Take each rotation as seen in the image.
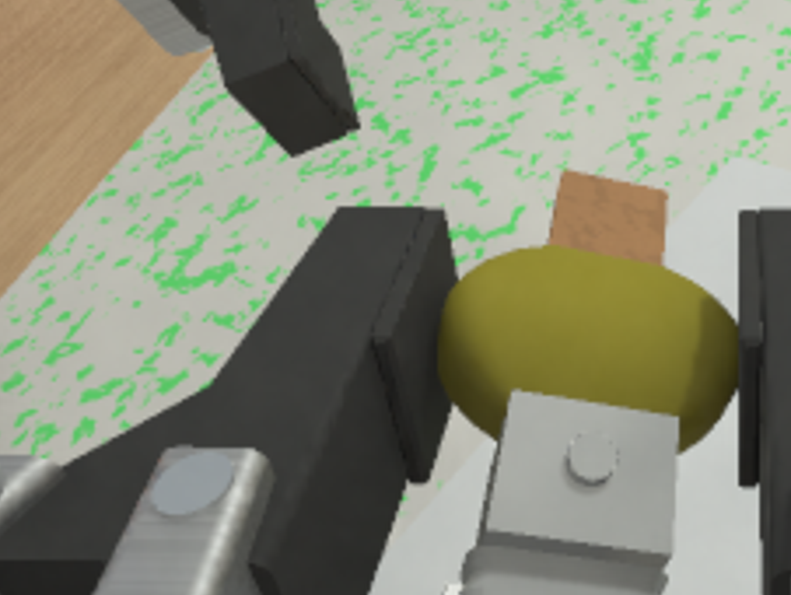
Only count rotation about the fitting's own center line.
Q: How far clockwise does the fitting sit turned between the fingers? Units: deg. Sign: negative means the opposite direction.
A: 17

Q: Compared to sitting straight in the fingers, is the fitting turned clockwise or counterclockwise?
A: clockwise
